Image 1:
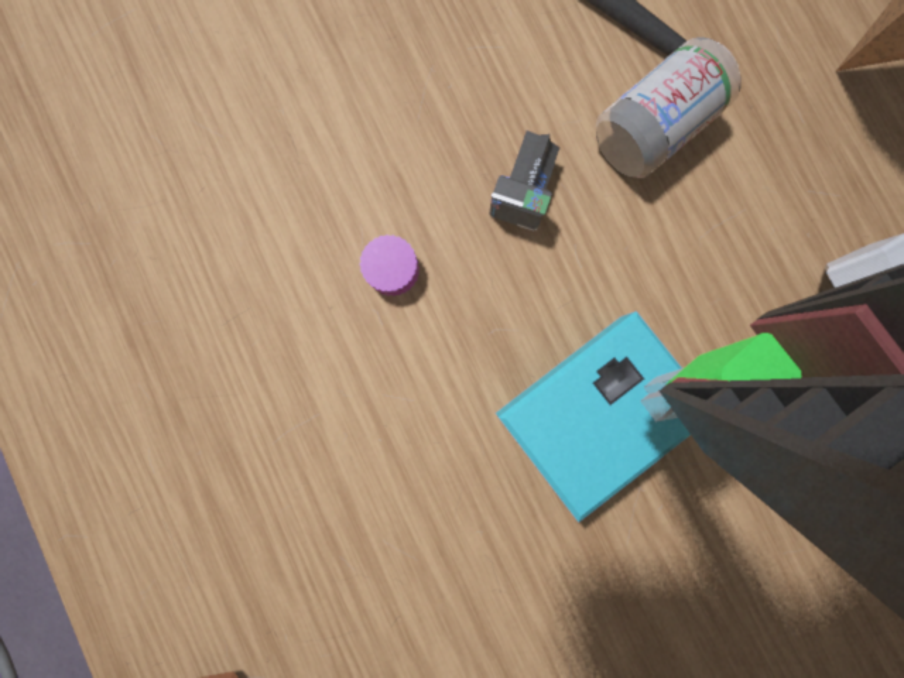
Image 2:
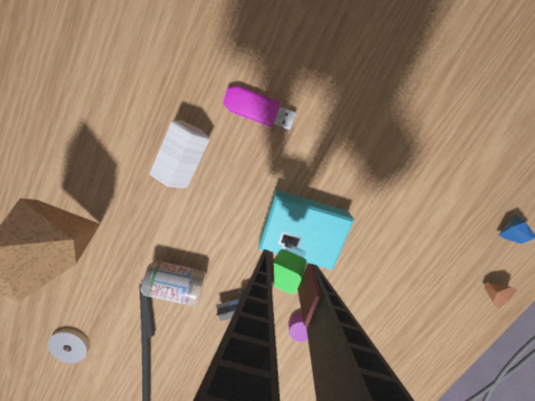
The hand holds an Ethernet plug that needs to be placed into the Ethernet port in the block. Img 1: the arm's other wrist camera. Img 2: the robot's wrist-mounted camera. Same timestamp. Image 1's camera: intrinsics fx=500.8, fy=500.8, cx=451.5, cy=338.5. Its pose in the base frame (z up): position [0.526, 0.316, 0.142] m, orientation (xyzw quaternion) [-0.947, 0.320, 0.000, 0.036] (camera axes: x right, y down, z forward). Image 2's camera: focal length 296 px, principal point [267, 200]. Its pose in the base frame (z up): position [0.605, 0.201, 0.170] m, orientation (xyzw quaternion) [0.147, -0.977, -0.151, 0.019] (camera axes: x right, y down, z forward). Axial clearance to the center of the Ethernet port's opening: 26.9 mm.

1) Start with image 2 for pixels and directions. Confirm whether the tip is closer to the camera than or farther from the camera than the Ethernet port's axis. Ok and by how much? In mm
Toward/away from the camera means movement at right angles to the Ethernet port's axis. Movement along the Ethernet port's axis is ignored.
4.8 mm closer
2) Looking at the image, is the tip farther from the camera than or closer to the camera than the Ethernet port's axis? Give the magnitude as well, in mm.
4.8 mm closer
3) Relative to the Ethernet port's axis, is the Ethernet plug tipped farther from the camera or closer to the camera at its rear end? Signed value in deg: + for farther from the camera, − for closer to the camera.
-6
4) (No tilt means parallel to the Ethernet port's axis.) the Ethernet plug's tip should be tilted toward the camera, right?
yes
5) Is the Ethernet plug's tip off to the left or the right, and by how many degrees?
The right, 15°
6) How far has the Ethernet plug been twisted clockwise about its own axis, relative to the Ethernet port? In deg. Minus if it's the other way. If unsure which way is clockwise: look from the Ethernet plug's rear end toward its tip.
2
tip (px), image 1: [661, 398]
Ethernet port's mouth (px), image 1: [618, 380]
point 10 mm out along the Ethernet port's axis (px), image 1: [628, 381]
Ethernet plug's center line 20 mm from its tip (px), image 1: [712, 386]
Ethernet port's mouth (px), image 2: [290, 240]
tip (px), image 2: [295, 251]
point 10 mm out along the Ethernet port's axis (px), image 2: [291, 246]
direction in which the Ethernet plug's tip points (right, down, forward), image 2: [0.28, -0.23, 0.93]
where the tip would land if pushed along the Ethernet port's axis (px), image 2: [292, 233]
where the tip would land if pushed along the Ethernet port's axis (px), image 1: [628, 394]
